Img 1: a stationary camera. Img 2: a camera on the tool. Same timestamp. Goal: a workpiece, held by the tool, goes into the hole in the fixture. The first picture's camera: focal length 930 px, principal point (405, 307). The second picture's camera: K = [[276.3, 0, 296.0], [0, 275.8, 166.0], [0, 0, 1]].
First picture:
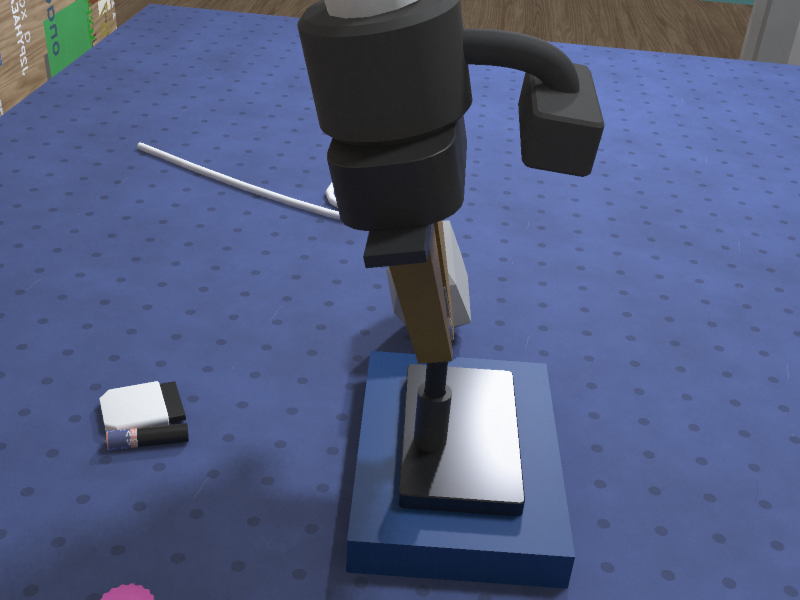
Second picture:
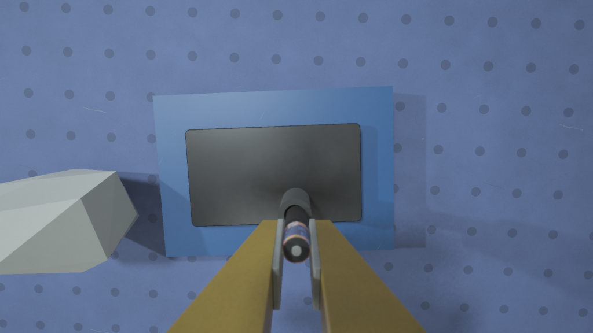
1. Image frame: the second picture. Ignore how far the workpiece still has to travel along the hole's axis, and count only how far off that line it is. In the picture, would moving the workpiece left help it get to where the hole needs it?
Yes
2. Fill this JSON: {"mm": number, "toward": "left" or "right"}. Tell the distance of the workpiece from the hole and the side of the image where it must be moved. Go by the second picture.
{"mm": 1, "toward": "left"}
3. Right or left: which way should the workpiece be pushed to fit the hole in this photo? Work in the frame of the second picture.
It should be pushed to the left.
